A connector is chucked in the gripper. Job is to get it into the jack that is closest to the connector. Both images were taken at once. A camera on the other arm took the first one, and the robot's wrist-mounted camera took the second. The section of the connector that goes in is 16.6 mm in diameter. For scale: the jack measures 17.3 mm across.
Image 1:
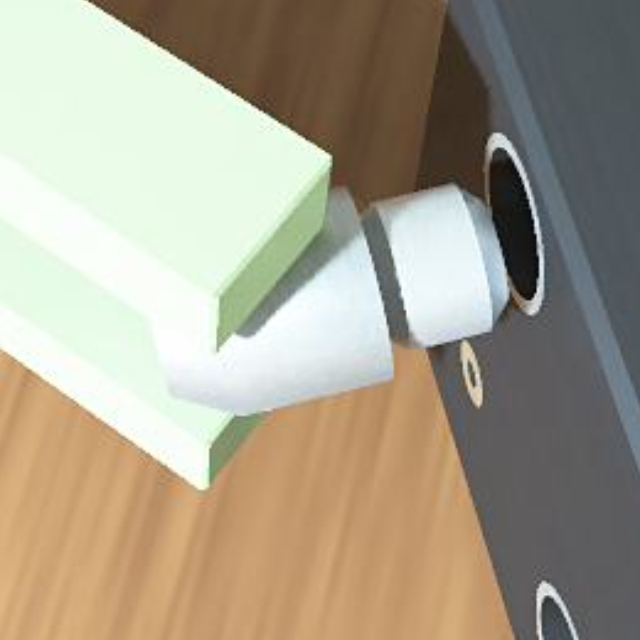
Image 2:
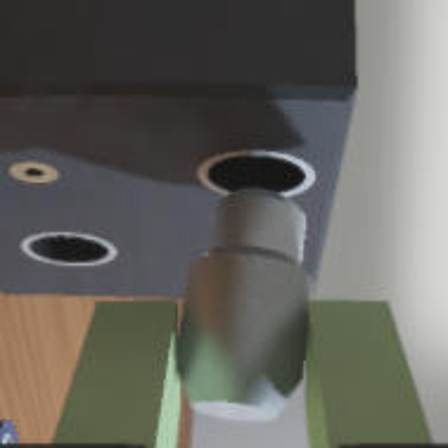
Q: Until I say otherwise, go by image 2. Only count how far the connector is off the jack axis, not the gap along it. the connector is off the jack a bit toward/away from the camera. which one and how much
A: away, 3.4 mm
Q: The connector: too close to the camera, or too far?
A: Too far
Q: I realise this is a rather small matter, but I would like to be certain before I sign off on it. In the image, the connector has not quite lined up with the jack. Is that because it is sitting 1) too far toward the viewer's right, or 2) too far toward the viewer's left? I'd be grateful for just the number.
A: 1
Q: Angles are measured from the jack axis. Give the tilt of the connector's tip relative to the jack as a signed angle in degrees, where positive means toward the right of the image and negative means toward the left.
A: +6°
